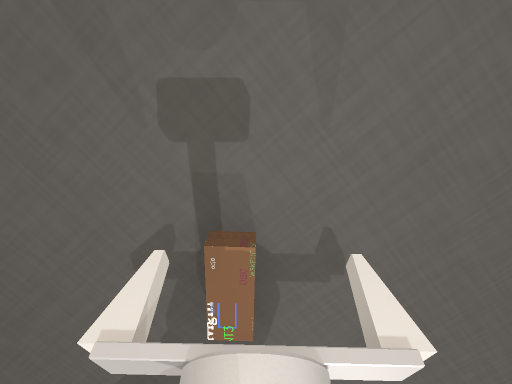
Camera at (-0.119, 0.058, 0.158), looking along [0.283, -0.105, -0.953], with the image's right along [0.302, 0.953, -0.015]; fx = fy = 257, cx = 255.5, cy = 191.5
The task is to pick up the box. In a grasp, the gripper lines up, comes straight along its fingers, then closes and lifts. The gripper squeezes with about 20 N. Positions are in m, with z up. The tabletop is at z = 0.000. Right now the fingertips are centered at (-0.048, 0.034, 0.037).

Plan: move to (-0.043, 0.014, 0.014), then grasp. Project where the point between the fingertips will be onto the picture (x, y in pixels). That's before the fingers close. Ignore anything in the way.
(230, 252)

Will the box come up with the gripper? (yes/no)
yes
